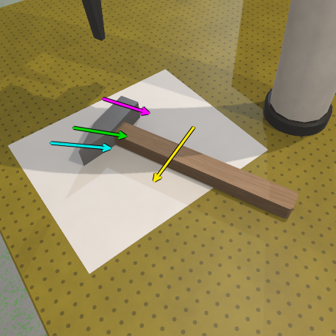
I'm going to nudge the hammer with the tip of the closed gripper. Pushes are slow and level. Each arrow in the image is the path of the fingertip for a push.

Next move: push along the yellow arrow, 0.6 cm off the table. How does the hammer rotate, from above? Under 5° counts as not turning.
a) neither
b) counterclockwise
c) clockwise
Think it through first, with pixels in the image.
The push goes from (193, 127) to (154, 180).
In the image, it goes mostly down.
The center of mass is at (122, 130). Projected to the push's height, it's at (123, 134).
The push's line passes right of the center of mass.
Pushing down, right of the center of mass, turns it clockwise.
Answer: c
